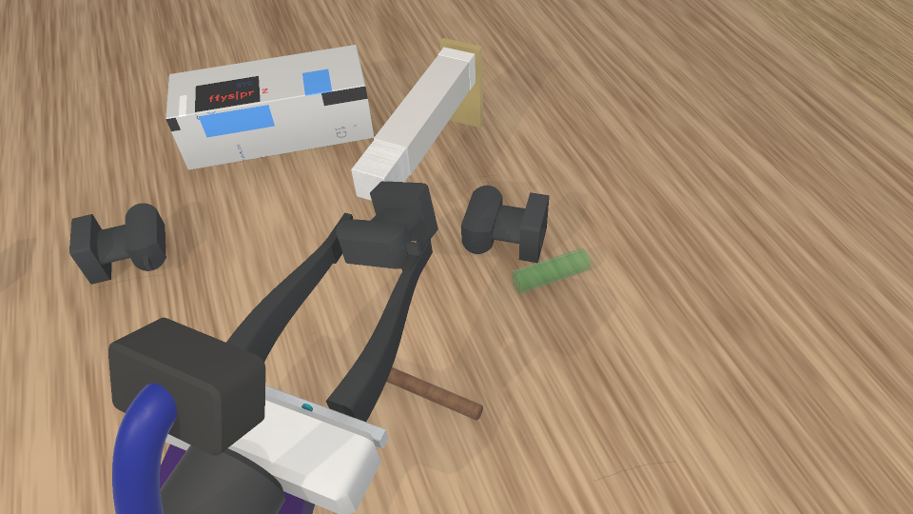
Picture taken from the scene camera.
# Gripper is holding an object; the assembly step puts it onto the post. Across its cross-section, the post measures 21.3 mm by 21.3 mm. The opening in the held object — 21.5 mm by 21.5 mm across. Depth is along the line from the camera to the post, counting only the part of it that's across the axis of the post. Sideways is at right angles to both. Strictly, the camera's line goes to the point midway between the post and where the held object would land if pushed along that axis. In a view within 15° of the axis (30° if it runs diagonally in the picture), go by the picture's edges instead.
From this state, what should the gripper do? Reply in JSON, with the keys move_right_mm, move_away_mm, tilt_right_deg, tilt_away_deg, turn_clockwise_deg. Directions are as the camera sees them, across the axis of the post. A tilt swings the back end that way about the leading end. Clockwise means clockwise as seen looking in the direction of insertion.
{"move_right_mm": -24.2, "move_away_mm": 15.3, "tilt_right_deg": 6, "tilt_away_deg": 10, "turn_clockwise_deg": 14}
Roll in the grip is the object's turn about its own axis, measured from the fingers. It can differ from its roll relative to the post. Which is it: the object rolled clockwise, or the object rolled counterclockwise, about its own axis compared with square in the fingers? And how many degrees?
counterclockwise, 12°
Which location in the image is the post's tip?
[369, 187]
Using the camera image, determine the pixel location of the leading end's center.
[409, 206]
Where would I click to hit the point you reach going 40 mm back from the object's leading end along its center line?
[374, 245]
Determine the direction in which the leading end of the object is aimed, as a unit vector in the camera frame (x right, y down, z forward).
[0.41, -0.56, 0.72]
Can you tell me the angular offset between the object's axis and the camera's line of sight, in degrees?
44°
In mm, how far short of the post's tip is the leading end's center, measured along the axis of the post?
6 mm
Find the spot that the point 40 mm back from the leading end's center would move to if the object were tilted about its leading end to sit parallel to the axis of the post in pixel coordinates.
[375, 256]
